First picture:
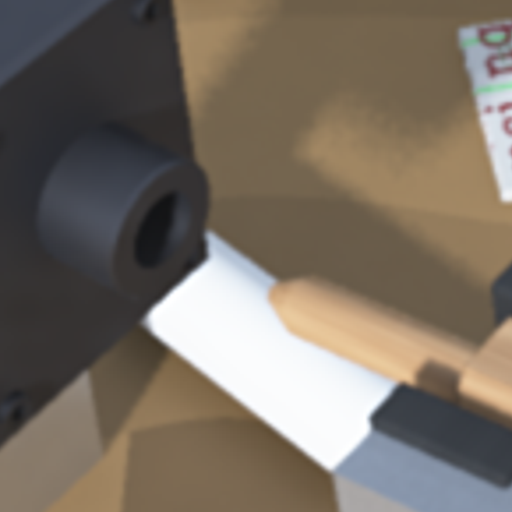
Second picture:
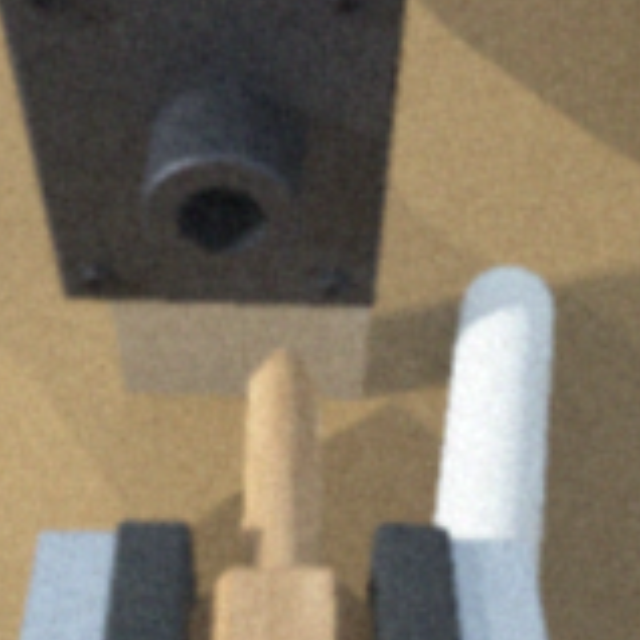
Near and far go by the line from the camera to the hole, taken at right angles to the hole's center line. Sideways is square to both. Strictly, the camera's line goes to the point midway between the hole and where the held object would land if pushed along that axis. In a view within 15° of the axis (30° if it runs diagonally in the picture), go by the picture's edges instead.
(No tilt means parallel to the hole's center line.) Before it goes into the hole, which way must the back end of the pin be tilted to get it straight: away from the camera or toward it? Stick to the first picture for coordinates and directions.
The back end must be tilted 3° away from the camera.

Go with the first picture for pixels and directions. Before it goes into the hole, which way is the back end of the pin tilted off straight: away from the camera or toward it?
The back end is tilted 3° toward the camera.

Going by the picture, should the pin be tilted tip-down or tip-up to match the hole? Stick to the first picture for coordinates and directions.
tip-up

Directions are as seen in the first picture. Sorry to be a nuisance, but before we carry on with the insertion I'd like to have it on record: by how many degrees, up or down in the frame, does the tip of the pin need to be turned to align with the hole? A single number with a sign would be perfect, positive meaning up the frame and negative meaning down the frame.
+4°

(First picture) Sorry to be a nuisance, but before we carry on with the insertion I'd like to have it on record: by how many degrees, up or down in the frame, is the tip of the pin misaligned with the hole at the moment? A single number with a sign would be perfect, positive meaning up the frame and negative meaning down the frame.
-4°

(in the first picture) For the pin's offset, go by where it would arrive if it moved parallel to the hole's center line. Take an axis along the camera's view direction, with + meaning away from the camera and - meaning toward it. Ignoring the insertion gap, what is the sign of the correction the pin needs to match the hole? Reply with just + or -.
-

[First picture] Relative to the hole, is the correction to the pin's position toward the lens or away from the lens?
Toward the lens

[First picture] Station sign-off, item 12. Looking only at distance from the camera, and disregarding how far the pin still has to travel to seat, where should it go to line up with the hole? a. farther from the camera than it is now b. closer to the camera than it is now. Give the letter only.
b
